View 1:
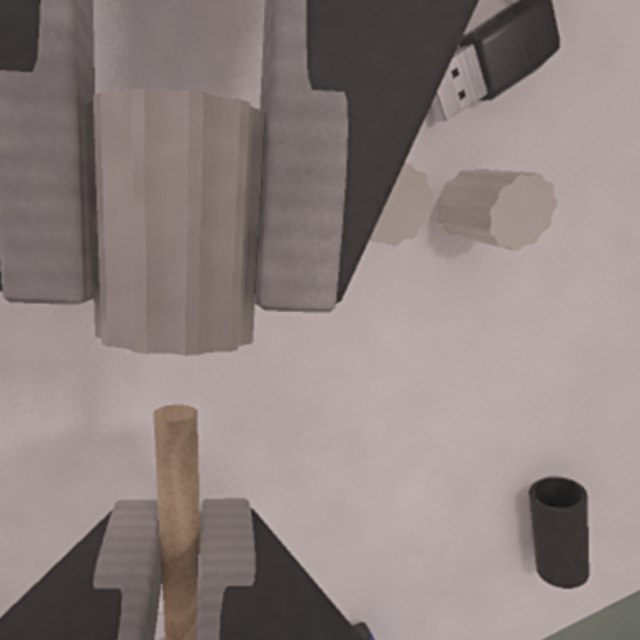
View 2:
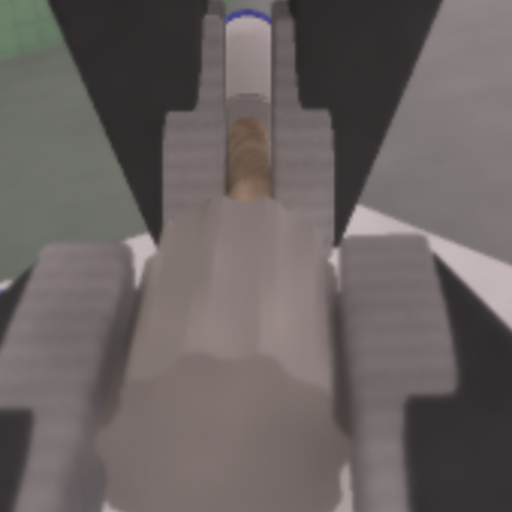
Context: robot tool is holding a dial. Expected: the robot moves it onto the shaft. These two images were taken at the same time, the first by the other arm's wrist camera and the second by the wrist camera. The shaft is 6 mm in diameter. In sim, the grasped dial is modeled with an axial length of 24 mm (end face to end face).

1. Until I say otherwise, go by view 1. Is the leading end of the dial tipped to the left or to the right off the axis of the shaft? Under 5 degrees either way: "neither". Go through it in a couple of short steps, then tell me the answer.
Leading end at (175, 336)
20 mm back along its center line: (177, 148)
If it were straight, that would be at (169, 147)
The difference has a component of 8.4 px to the right
At about 9.69 px/mm, that's 8.4 / 9.69 = 0.9 mm
Its back end leans asin(0.9 / 20) = 3° that way, so its leading end points to the left
=> neither

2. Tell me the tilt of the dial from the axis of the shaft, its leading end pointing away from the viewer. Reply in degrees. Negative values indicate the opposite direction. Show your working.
If it were straight, the dial would be seen about 77° from end-on
It's seen about 78° from end-on
Its back end leans 78 - 77 = 1° away from the viewer, so its leading end points toward the viewer
=> -1

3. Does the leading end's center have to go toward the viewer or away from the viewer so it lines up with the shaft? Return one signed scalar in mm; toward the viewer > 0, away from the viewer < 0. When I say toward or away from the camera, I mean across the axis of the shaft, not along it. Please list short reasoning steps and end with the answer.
View 1: leading end at (175, 336), shaft at (175, 412)
View 2: leading end at (240, 281), shaft at (249, 281)
Let g be the gap along the axis, d the offset away from view 1's camera, and s the offset to the right in view 1
s ≈ 0.3 mm
In view 1 it looks 8.7 mm out along the axis: 0.93 g + 0.36 d = 8.7
In view 2 it looks 0.0 mm out along the axis: 0.49 g + 0.87 d + 0.06 s = 0.0
Solving: g = 12.0 mm, d = -6.8 mm
=> -6.8
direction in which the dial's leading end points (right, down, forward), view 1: [-0.04, 0.95, 0.31]
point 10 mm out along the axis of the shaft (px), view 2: (249, 333)
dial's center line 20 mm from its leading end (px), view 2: (227, 426)
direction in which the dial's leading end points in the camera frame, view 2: [-0.04, -0.28, 0.96]
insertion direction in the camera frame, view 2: [-0.09, -0.26, 0.96]
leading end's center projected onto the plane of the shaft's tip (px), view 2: (241, 223)
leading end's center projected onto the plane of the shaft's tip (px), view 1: (178, 432)

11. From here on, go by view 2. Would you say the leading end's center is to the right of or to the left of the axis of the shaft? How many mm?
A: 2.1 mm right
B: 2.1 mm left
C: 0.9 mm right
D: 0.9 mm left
D

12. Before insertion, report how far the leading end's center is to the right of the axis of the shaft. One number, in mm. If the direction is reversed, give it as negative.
-0.9

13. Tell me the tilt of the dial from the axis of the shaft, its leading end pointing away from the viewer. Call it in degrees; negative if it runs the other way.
-2
